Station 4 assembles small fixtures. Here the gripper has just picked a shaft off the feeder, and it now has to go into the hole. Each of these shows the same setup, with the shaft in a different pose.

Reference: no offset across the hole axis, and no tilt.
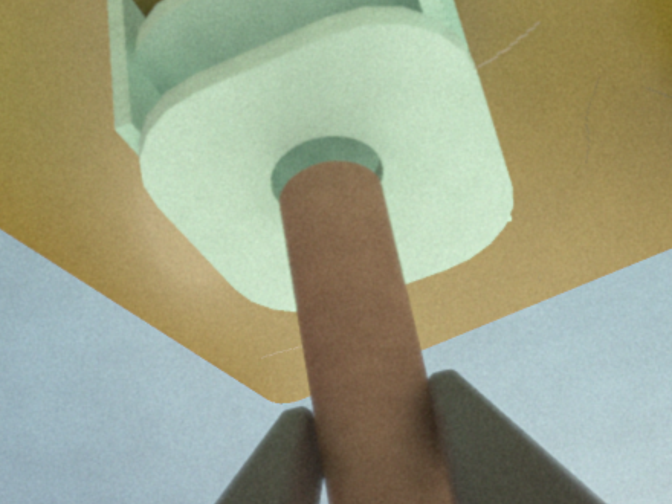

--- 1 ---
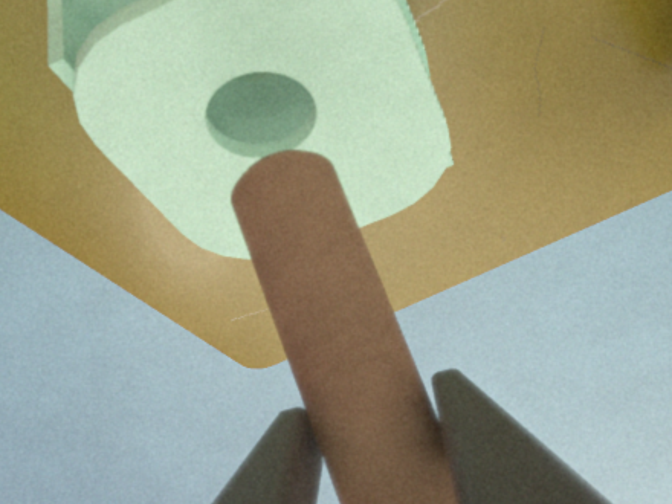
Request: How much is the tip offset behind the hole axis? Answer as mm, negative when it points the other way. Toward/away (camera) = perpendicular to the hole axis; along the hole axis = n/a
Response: -4.0
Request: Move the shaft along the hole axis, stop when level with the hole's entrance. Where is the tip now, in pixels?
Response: x=266, y=99

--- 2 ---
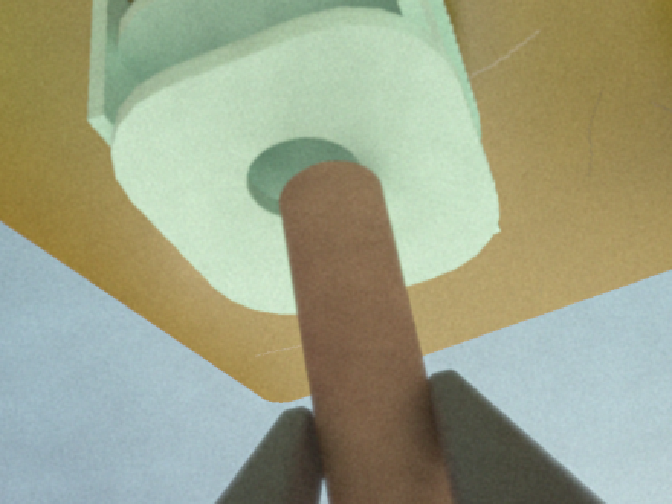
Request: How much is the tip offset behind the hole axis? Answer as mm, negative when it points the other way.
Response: 2.4
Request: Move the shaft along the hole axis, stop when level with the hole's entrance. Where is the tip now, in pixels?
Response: x=329, y=188
